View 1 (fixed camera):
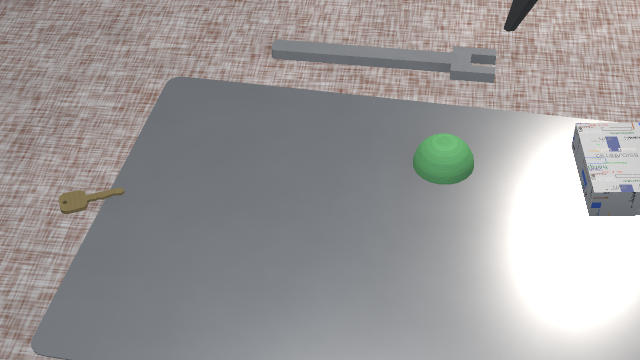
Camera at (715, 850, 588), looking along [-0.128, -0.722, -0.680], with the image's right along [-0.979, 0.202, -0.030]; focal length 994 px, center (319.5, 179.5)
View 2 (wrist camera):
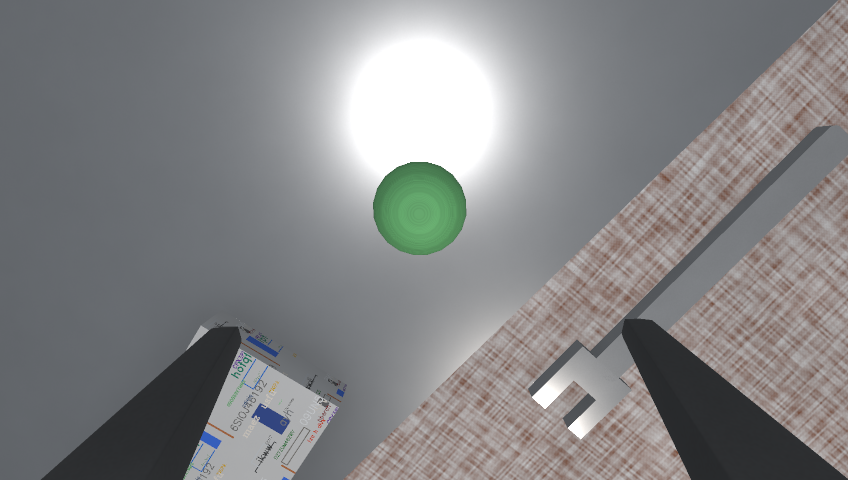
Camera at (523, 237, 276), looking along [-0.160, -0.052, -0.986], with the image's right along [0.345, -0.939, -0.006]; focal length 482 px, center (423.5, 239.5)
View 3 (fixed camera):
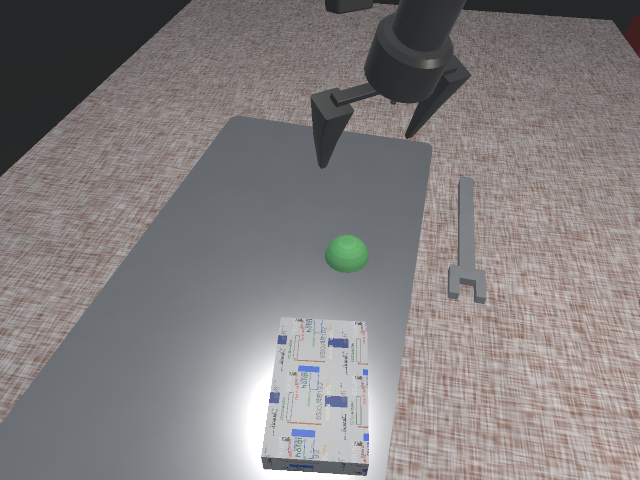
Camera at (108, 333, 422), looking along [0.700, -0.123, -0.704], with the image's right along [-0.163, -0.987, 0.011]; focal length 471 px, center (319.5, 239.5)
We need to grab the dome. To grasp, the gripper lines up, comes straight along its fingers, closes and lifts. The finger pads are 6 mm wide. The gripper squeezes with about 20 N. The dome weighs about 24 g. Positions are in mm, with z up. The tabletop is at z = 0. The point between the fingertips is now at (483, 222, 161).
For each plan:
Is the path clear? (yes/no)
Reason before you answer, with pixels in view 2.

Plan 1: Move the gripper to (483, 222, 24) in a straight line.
Path of the gripper's tip: (430, 329) to (428, 239)
Height above the table: 161 mm to 24 mm
Nothing is in the way.
Answer: yes
